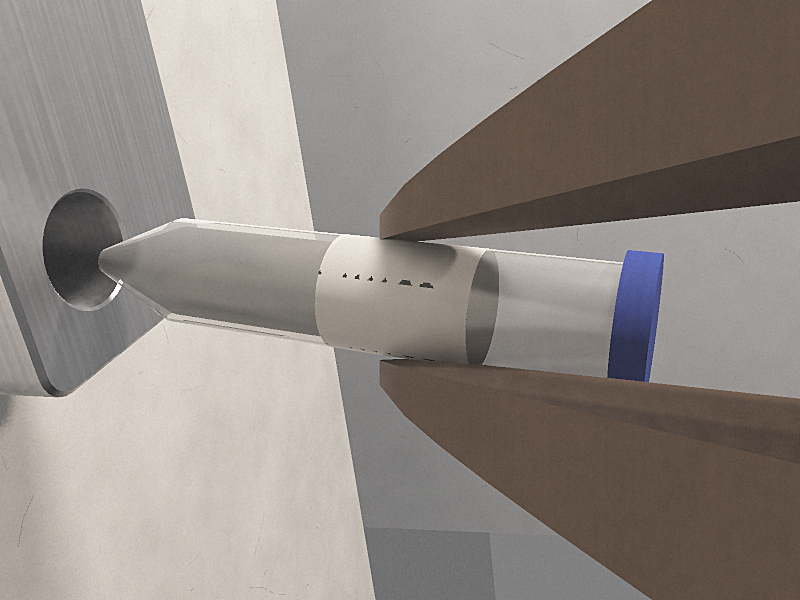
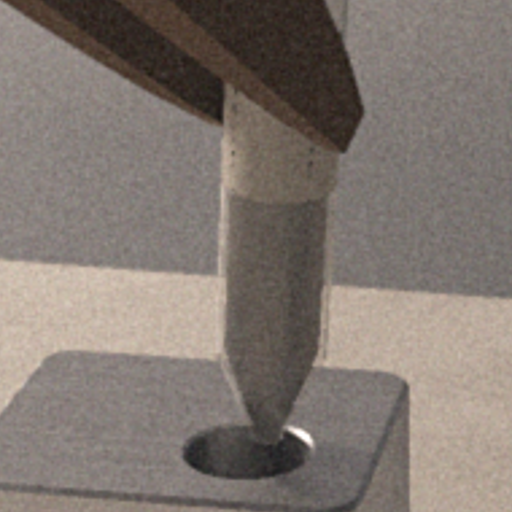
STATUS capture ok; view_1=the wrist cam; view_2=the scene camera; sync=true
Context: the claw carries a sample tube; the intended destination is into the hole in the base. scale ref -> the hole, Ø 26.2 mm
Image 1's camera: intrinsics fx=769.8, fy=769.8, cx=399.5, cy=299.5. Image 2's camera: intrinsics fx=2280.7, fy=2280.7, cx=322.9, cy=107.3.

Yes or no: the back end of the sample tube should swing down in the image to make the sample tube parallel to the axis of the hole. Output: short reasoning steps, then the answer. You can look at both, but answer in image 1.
Tip at [107, 260]
50 mm back along its center line: [299, 285]
If it were straight, that would be at [306, 256]
The difference has a component of 28.3 px down in the image
At about 4.82 px/mm, that's 28.3 / 4.82 = 5.9 mm
Its back end leans asin(5.9 / 50) = 7° that way, so its tip points up in the image
Answer: no
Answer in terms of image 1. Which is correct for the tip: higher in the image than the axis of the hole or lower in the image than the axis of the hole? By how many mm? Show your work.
Tip at [107, 260], hole at [88, 250]
Gap along the axis ≈ 2.0 mm
Pushed straight in, it lands at [99, 260]
Its miss has a component of 10.9 px down in the image
Scale that way ≈ 4.4 px/mm
Offset = 10.9 / 4.4 = 2.5 mm
Answer: 2.5 mm lower
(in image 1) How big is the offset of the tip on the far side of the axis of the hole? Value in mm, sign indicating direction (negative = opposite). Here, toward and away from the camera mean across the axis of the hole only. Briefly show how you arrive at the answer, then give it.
Image 1: tip at [107, 260], hole at [88, 250]
Image 2: tip at [267, 437], hole at [247, 449]
Let g be the gap along the axis, d the offset away from image 1's camera, and s the offset downward in image 1
s ≈ 2.5 mm
In image 1 it looks 3.8 mm out along the axis: 0.76 g + 0.64 d - 0.01 s = 3.8
In image 2 it looks 4.1 mm across the axis (right is positive): 0.58 d + 0.81 s = 4.1
Solving: g = 2.0 mm, d = 3.6 mm
Answer: 3.6
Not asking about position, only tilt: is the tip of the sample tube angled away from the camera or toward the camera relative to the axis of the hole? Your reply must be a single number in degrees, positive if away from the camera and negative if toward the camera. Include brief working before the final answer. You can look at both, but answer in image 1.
Tip at [107, 260]
50 mm back along its center line: [299, 285]
If it were straight, that would be at [306, 256]
The difference has a component of 5.3 px toward the camera
At about 2.08 px/mm, that's 5.3 / 2.08 = 2.5 mm
Its back end leans asin(2.5 / 50) = 3° that way, so its tip points away from the camera
Answer: 3
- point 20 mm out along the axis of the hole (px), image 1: [164, 248]
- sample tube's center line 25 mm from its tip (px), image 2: [272, 331]
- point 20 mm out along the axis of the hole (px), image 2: [244, 360]
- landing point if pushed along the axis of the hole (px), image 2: [267, 445]
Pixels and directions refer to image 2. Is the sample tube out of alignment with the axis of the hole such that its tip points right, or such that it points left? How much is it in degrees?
4° left
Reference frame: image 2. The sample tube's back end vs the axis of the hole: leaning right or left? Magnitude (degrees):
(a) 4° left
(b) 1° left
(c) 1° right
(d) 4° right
d
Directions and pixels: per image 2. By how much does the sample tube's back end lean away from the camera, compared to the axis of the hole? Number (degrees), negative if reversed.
-6
